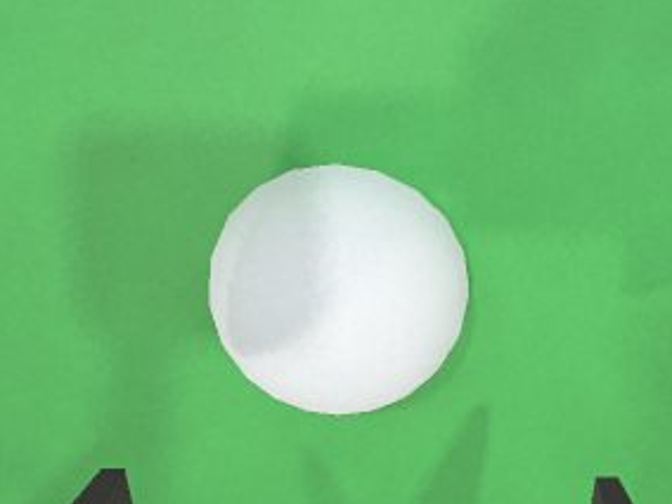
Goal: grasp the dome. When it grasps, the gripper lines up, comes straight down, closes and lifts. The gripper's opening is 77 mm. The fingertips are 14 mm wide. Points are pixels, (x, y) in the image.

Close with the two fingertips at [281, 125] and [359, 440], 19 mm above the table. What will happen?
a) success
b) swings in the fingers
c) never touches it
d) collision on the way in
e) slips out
e
